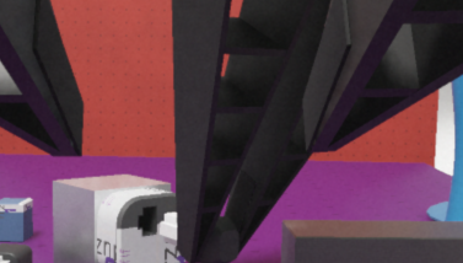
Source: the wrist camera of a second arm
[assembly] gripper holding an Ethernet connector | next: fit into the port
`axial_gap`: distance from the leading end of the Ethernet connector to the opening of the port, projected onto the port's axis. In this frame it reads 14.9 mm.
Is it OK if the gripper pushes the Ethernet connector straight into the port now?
Yes. It's lined up and straight, so slide it straight in.
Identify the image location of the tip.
(170, 226)
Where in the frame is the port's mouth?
(149, 220)
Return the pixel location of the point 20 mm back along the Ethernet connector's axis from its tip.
(199, 236)
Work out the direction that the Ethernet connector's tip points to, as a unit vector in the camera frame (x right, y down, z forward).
[-0.61, -0.12, 0.78]
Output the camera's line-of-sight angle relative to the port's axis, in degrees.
37
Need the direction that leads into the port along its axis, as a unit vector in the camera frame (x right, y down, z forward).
[-0.64, -0.10, 0.76]
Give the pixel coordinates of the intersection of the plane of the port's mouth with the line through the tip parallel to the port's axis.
(149, 220)
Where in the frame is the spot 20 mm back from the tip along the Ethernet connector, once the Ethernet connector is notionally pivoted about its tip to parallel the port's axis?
(201, 235)
